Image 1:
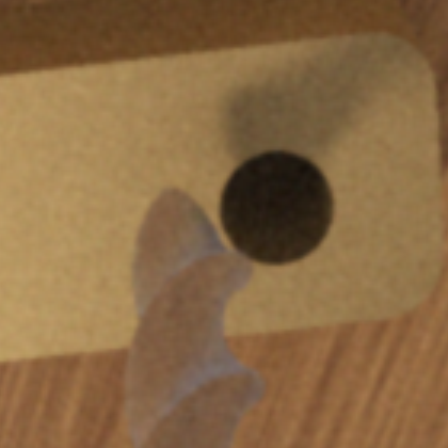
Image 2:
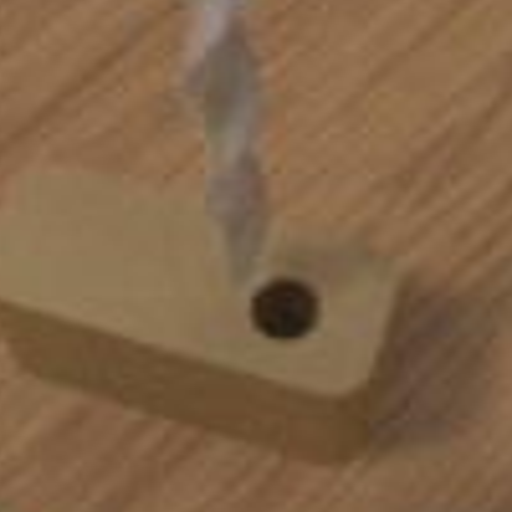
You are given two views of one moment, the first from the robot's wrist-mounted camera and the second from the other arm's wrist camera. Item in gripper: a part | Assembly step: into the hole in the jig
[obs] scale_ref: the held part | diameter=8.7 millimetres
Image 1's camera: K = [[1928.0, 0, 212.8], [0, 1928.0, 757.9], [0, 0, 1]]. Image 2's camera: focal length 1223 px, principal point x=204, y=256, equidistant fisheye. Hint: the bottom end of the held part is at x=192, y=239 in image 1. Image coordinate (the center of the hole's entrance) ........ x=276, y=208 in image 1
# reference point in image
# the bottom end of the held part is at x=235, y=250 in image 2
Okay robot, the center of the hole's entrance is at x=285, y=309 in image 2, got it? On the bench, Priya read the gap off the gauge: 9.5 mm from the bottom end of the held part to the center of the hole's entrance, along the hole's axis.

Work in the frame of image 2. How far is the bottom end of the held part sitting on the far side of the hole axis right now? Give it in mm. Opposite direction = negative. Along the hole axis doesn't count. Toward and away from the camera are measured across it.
+3.7
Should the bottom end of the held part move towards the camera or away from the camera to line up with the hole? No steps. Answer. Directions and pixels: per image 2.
Towards
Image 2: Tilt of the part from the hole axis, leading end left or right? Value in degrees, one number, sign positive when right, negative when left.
0
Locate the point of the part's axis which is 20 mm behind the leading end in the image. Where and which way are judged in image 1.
x=194, y=335
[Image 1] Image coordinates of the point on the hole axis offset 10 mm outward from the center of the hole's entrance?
x=282, y=249
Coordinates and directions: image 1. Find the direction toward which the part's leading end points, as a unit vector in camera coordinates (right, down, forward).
[-0.02, -0.54, 0.84]
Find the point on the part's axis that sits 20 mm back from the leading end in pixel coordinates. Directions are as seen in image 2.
x=225, y=158
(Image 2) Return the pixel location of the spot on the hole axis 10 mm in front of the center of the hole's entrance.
x=283, y=271
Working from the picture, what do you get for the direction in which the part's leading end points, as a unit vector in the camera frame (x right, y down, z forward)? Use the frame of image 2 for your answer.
[0.08, 0.50, 0.86]
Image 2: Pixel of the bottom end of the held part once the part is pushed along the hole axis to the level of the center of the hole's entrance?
x=239, y=287
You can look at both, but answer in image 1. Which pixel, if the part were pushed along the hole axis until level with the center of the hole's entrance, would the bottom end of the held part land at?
x=191, y=202
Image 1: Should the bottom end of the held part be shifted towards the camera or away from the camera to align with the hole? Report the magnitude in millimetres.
1.2 mm away
